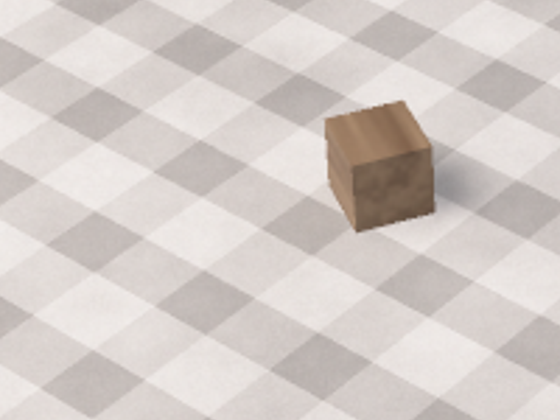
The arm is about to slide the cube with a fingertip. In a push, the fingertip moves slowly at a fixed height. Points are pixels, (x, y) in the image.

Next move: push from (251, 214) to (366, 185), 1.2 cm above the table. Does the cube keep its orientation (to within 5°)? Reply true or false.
false
